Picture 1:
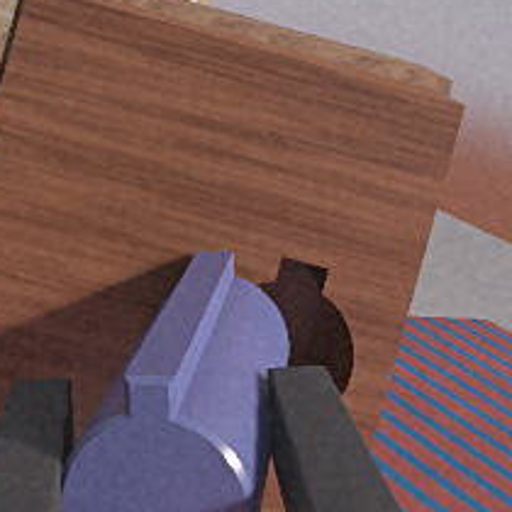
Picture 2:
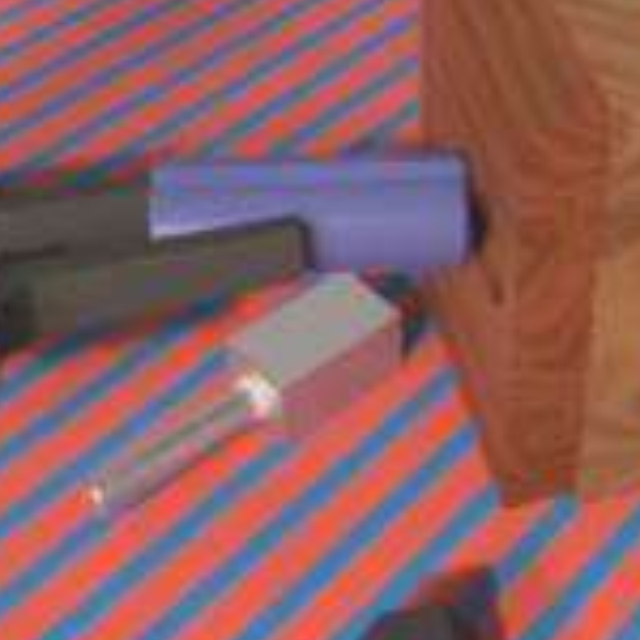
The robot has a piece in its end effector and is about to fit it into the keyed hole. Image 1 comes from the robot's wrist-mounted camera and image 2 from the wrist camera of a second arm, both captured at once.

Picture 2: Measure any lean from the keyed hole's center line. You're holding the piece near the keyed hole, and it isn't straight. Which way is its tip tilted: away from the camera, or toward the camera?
toward
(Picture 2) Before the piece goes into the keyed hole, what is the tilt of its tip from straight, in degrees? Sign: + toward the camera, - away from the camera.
+7.8°
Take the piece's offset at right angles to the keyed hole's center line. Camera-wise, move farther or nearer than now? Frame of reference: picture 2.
Nearer
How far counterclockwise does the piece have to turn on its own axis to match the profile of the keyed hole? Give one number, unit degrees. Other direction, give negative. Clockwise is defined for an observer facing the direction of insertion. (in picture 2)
-18.2
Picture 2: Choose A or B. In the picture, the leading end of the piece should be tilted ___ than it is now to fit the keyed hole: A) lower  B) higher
B
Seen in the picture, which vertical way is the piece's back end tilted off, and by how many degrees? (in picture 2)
Up, 8.4°
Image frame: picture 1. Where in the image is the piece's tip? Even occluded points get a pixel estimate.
(220, 341)
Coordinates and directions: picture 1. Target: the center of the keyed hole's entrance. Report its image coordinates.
(280, 355)
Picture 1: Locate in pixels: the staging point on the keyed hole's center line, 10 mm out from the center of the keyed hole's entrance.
(288, 379)
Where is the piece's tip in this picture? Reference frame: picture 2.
(464, 217)
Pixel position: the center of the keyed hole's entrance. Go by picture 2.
(487, 248)
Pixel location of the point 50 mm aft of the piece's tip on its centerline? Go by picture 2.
(225, 226)
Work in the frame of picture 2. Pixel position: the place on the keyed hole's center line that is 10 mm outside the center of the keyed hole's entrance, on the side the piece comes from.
(441, 257)
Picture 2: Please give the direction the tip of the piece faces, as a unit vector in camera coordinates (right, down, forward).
[0.98, -0.03, 0.20]
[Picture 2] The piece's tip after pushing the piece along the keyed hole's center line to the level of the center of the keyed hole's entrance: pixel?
(474, 215)
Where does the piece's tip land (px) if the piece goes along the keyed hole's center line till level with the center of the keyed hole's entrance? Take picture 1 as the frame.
(219, 336)
